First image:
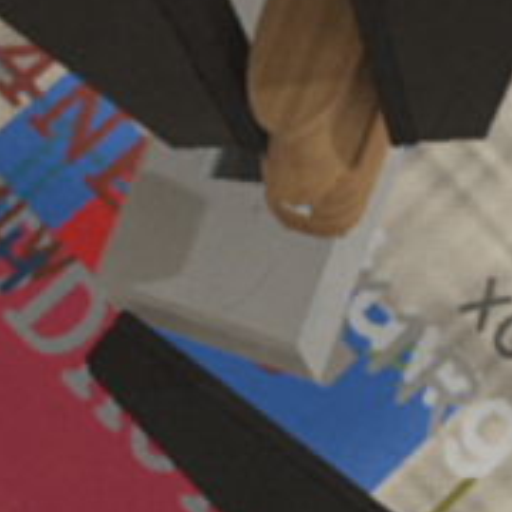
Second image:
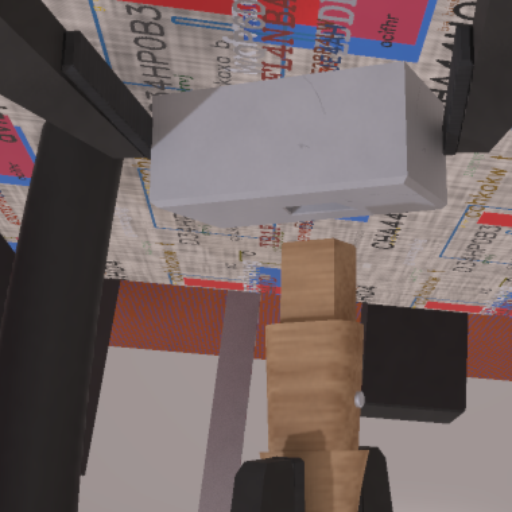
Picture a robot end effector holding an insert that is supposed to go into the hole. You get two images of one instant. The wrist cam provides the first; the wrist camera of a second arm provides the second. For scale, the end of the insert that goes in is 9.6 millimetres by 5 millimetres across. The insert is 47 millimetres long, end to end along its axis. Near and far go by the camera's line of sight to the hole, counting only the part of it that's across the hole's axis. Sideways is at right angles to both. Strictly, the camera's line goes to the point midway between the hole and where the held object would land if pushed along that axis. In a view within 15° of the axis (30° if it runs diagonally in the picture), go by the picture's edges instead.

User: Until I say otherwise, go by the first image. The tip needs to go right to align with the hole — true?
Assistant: No
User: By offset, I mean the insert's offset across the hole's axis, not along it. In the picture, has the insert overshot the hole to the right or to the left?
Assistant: It has overshot to the right.
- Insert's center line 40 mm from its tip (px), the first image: (318, 54)
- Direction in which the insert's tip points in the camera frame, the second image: [-0.02, -0.97, 0.26]
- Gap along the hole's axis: 6.8 mm
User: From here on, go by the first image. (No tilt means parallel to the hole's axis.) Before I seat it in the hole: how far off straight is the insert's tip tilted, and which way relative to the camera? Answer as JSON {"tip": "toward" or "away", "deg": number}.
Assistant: {"tip": "away", "deg": 3}
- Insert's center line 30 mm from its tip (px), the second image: (313, 482)
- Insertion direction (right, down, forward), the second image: [-0.03, -0.98, 0.19]
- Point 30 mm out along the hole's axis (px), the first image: (203, 21)
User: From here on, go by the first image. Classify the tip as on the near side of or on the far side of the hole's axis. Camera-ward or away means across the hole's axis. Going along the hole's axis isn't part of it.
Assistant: Near side
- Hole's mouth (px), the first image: (253, 133)
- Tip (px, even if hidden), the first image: (332, 188)
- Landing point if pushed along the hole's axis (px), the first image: (338, 207)
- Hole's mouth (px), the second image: (316, 208)
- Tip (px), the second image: (315, 244)
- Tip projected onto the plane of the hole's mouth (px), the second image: (315, 193)
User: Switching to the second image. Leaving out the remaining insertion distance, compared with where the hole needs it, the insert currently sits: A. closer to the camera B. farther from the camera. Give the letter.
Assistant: A
